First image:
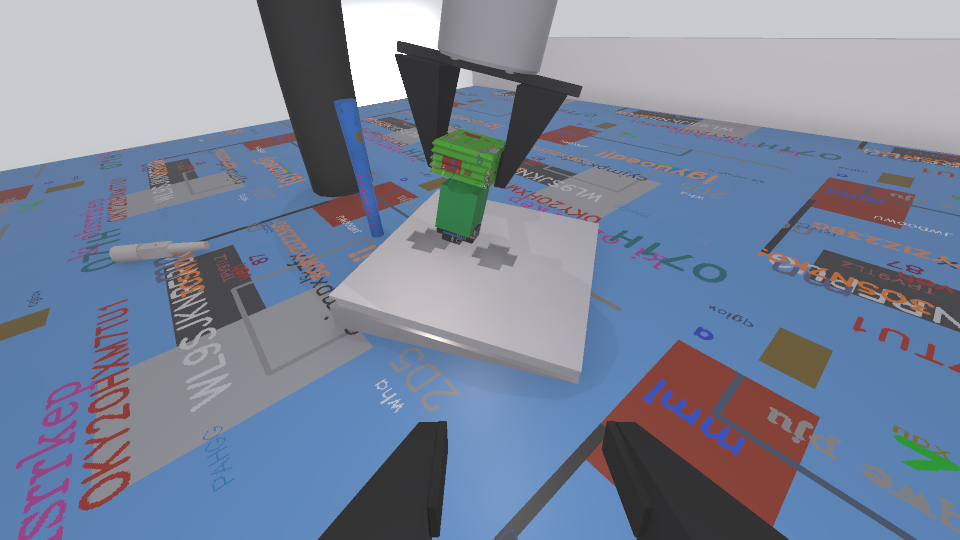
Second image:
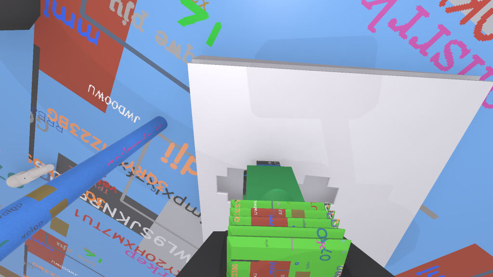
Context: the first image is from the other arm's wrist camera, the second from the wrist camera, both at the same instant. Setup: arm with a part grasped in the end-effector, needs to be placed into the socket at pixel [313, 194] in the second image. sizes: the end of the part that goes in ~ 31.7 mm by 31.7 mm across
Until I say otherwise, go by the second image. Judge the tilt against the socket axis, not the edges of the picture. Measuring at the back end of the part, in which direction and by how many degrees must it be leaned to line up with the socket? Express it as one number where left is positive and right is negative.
+7°

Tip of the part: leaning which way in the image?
Left

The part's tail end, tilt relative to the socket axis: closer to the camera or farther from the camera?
Closer

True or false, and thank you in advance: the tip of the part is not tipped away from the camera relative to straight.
False

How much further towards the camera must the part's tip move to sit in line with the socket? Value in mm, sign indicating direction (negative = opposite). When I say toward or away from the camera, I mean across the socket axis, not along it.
-19

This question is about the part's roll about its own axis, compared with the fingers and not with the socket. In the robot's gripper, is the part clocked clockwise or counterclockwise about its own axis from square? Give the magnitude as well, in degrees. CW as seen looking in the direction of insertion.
Clockwise, 2°
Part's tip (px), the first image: (457, 234)
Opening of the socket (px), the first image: (494, 255)
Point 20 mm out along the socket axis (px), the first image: (497, 233)
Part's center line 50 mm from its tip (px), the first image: (468, 175)
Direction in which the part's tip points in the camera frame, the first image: [-0.19, 0.81, 0.55]
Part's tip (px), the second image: (265, 179)
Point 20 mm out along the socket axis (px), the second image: (318, 216)
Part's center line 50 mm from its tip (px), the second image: (274, 237)
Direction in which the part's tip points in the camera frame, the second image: [0.00, -0.38, 0.92]
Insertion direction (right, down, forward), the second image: [0.11, -0.47, 0.88]
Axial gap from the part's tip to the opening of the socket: 3 mm
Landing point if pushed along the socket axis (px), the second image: (266, 177)
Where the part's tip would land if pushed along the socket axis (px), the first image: (457, 237)

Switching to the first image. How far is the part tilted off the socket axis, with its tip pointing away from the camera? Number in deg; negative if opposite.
-4

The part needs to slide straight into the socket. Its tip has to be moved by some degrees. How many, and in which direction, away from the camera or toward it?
4 degrees, away from the camera.
